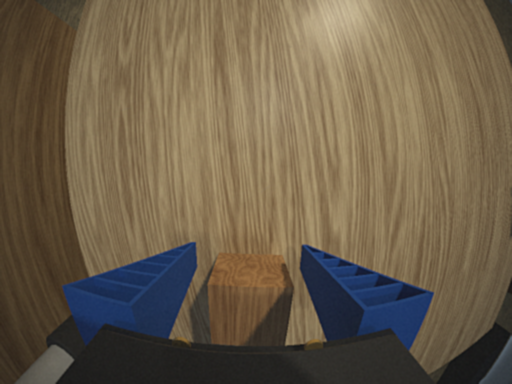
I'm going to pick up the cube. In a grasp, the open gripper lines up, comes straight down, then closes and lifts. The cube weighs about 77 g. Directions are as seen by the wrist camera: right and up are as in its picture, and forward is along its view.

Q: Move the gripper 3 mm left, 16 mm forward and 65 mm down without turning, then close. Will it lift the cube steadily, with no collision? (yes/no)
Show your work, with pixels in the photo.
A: Open fingertips: (205, 324) and (288, 325)
Their height above the table: 26 mm
Way in: clear.
The fingers overlap it by 25 mm from their tips.
Width at the pads: 50 mm
Once gripped, the pads press on it head-on.
Weight: about 77 g
Center of mass: (249, 298), 24 mm horizontally from the middle of where it's gripped
The pads can hold that.
Answer: yes
